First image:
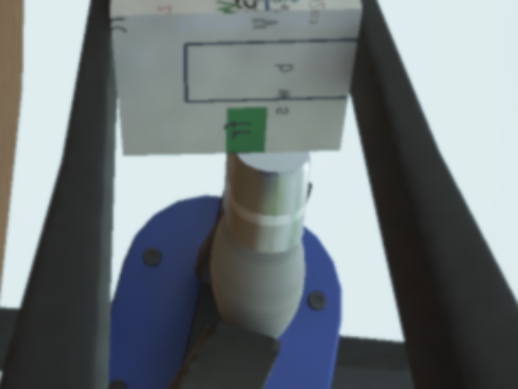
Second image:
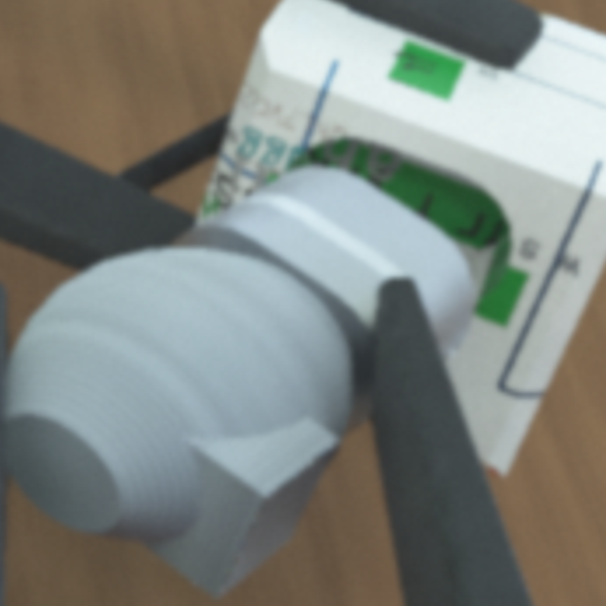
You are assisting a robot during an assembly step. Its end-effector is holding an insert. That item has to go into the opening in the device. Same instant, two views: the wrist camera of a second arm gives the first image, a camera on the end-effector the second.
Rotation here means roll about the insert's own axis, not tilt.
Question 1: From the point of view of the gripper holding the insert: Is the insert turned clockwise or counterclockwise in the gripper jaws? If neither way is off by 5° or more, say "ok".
Clockwise
